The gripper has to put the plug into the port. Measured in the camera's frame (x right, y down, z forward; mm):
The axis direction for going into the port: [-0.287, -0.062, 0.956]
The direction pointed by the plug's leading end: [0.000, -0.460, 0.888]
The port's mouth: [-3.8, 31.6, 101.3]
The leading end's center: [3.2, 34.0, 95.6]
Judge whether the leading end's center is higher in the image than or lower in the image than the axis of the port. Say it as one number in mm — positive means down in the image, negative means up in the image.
2
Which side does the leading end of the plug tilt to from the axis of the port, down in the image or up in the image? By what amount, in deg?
up, 23.7°
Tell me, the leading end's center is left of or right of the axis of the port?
right
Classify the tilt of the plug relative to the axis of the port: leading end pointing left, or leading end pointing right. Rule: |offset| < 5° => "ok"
right
